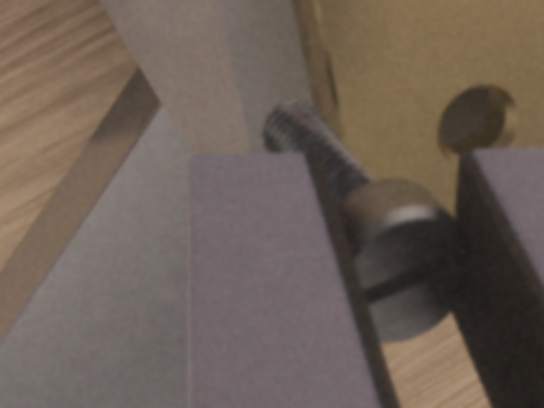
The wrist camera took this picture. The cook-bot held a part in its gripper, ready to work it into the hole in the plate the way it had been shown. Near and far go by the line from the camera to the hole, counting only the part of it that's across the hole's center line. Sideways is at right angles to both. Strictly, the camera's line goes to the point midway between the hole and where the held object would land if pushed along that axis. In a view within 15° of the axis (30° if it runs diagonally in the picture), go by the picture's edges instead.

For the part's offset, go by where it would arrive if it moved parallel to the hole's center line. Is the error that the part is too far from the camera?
No
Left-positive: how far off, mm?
13.2 mm
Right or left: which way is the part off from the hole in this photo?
It's off to the left.
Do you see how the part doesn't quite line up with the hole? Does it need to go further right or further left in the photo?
It needs to go further right.
